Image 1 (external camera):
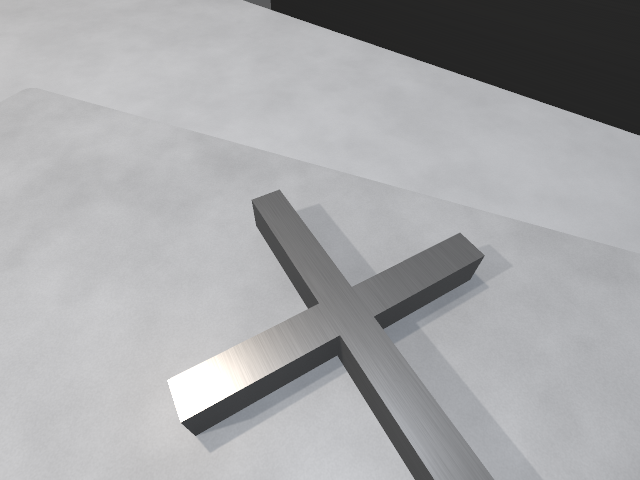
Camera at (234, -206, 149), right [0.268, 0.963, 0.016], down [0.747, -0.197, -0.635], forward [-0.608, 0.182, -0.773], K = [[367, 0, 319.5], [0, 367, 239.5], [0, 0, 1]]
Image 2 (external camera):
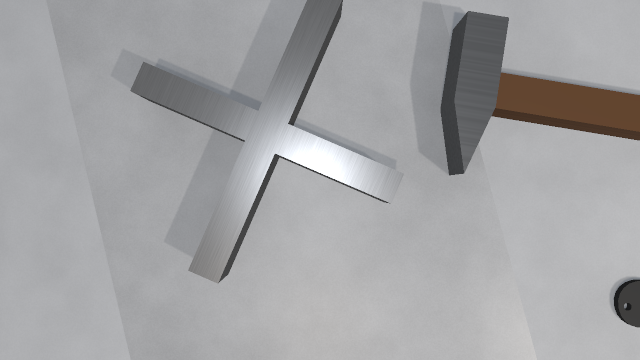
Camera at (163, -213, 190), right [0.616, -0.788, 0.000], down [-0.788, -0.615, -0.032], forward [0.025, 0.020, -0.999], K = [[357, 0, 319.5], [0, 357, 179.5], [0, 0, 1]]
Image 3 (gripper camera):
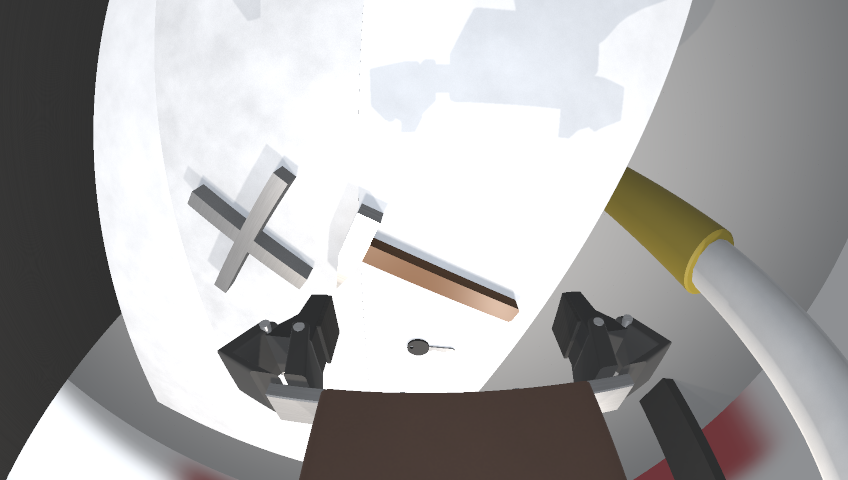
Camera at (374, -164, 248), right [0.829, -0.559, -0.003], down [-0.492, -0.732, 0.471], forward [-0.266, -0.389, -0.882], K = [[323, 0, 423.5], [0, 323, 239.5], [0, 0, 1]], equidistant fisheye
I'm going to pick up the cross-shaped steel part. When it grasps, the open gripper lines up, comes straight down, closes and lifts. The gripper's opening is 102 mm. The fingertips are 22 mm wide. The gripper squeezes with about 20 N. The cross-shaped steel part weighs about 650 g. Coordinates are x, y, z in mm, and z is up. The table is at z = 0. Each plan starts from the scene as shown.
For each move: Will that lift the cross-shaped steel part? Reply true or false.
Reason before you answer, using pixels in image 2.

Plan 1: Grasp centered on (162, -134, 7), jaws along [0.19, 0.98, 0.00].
Open fingertips: (136, 25) and (265, 172)
Their height above the table: 7 mm
Way in: a finger hits the cross-shaped steel part at (270, 163).
Answer: false

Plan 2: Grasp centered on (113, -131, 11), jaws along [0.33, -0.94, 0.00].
Open fingertips: (36, 136) and (228, 201)
Their height above the table: 11 mm
Way in: a finger hits the cross-shaped steel part at (232, 180).
Answer: false
